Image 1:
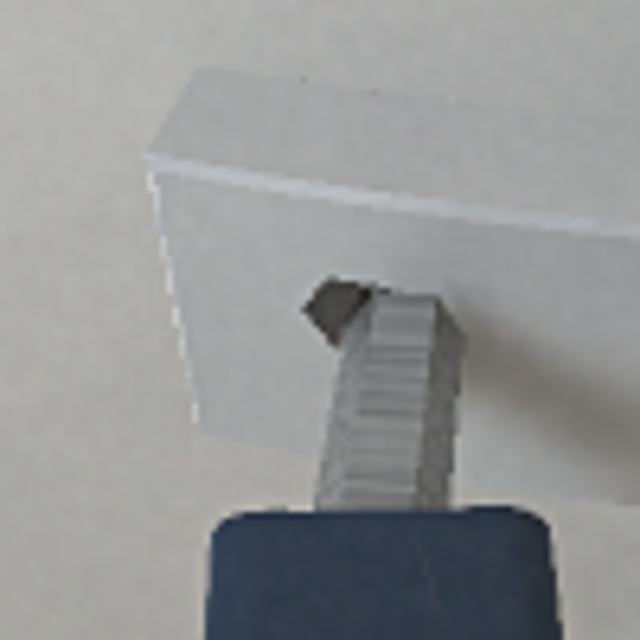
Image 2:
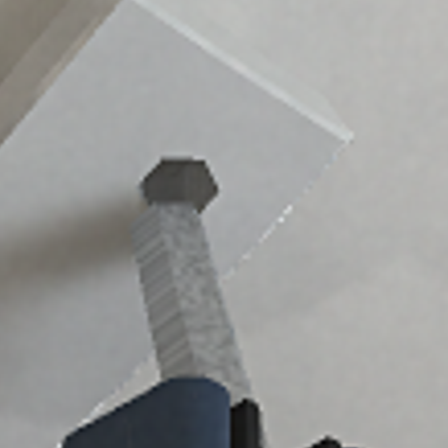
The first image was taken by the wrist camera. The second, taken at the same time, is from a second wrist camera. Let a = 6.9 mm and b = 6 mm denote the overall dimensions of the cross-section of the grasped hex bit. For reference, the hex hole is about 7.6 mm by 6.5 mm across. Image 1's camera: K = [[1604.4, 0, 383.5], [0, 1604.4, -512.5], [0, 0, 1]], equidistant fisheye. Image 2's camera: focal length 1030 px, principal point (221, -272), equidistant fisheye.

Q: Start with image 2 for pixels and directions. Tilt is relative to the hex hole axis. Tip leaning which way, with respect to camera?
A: Toward the camera.
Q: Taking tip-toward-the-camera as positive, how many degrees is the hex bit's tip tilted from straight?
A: 13.3 degrees
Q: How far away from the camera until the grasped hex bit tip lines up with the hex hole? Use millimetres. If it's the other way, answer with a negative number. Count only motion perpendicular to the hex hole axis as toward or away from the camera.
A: -2.5
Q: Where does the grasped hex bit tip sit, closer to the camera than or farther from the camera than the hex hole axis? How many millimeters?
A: Farther, 2.5 mm
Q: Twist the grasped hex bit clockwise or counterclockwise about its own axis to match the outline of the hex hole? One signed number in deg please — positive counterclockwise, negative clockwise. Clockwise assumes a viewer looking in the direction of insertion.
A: 2.5
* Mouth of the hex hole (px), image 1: (361, 319)
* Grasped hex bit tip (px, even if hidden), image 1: (405, 327)
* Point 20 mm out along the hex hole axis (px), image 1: (253, 577)
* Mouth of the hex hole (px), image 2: (178, 190)
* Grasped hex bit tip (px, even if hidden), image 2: (166, 223)
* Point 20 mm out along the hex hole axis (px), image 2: (228, 327)
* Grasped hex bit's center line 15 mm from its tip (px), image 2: (198, 355)
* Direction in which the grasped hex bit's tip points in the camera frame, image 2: [-0.21, -0.34, 0.92]
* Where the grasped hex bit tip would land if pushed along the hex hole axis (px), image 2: (164, 218)
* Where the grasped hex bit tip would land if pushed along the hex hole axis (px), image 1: (409, 317)
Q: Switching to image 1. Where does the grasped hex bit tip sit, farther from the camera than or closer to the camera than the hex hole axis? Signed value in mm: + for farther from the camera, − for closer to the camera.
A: -1.7
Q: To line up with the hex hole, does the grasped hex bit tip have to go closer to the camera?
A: No
